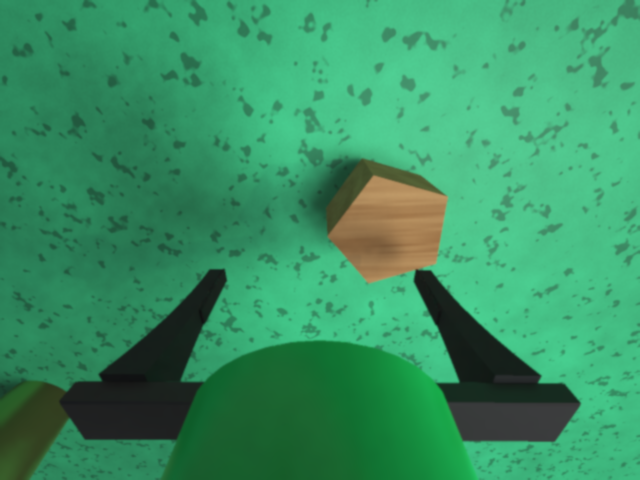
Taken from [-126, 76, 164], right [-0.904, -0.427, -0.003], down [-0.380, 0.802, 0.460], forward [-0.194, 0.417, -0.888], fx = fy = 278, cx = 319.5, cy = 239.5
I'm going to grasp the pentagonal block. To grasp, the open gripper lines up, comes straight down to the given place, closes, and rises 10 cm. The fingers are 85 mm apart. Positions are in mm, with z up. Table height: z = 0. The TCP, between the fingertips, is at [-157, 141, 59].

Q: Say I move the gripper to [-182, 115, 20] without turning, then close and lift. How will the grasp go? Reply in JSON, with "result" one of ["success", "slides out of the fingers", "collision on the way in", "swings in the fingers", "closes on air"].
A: {"result": "success"}

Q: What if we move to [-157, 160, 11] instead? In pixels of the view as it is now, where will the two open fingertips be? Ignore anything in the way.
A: [240, 253] and [374, 253]

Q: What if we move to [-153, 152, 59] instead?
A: [211, 289] and [393, 290]

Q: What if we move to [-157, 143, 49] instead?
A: [231, 266] and [405, 267]
